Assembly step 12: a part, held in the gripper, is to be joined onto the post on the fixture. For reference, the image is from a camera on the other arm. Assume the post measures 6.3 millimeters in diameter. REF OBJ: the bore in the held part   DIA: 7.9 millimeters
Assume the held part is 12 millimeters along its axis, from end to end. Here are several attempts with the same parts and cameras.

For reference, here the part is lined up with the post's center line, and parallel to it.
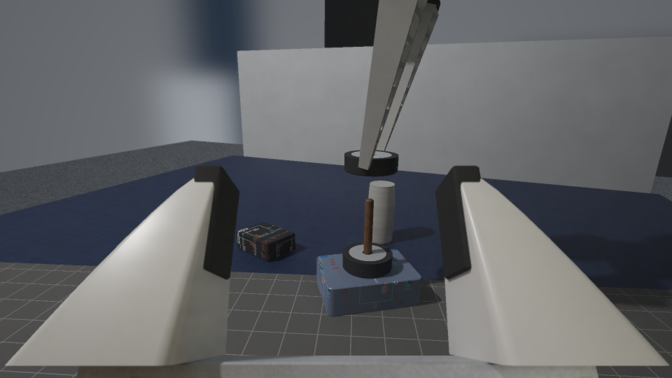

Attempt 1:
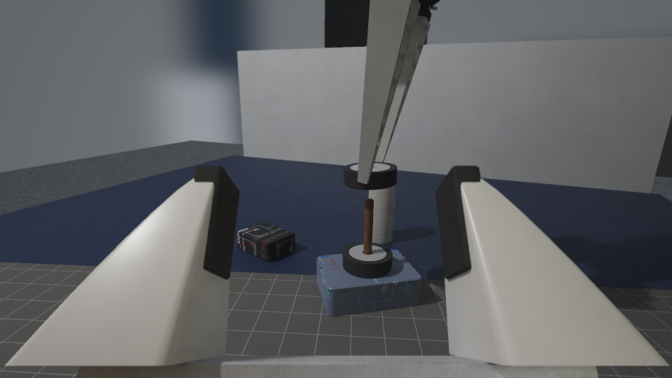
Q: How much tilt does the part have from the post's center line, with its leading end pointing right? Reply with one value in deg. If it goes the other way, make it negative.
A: 3
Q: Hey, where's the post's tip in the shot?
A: (369, 199)
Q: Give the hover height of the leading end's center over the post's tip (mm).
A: 12.3 mm
